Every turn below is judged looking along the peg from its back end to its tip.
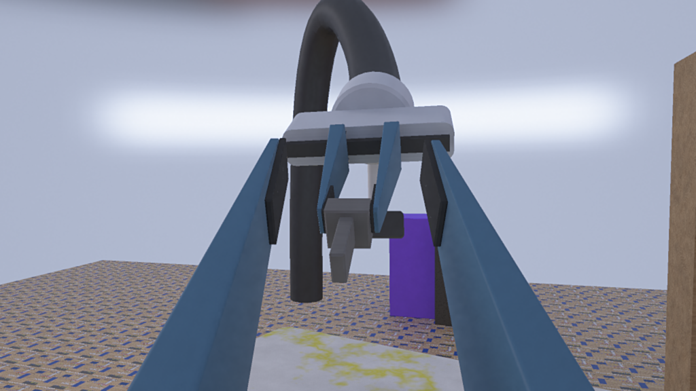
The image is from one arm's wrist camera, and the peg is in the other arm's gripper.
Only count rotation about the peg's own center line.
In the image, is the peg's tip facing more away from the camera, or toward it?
Toward
